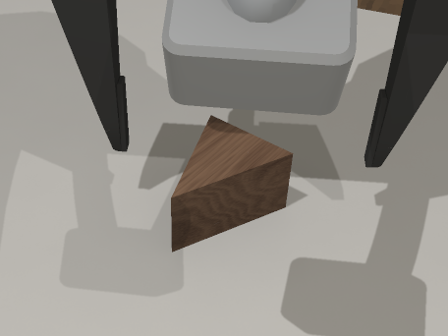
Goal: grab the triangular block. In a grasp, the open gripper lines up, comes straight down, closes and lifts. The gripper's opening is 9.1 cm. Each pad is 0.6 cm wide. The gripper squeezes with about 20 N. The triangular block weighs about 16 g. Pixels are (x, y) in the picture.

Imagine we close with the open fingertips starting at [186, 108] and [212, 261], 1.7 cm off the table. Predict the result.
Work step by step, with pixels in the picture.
Way in: clear.
The fingers overlap it by 1.1 cm from their tips.
Width at the pads: 2.7 cm
Once gripped, the pads press on it about 20° from head-on.
Weight: about 16 g
Center of mass: [224, 181], 1.0 cm horizontally from the middle of where it's gripped
The pads can hold that.
Answer: It's held firmly, and lifts cleanly.
